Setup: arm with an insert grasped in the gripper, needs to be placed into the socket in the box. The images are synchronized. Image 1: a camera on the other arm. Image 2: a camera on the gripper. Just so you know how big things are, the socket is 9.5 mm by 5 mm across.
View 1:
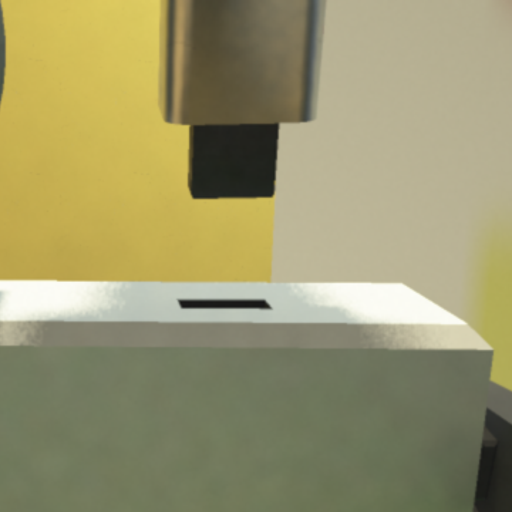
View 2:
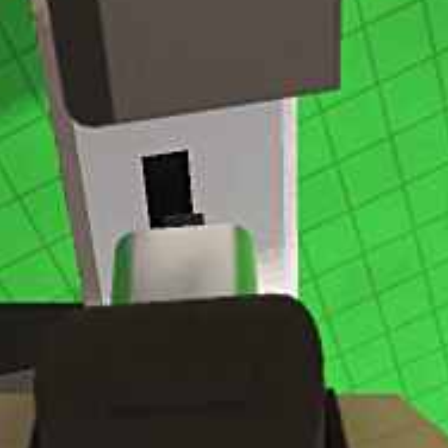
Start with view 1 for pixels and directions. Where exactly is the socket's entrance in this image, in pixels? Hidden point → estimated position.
(223, 303)
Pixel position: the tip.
(230, 193)
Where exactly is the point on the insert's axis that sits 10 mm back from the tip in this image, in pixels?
(235, 93)
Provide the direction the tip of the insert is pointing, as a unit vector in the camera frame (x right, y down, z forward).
[0.02, 0.89, 0.45]
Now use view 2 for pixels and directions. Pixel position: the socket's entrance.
(168, 193)
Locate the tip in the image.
(187, 249)
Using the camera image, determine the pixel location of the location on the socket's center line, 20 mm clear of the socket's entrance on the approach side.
(202, 295)
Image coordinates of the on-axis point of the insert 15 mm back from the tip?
(188, 335)
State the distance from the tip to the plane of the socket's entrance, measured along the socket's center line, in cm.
1.15
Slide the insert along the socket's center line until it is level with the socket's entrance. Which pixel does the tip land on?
(169, 194)
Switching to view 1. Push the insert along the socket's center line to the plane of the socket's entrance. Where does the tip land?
(224, 303)
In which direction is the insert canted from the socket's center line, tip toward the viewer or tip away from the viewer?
Away
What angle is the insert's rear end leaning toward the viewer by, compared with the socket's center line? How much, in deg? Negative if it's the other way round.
+10
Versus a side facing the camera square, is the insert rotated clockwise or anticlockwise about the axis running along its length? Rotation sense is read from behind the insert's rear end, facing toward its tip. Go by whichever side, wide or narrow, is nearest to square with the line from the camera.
Anticlockwise
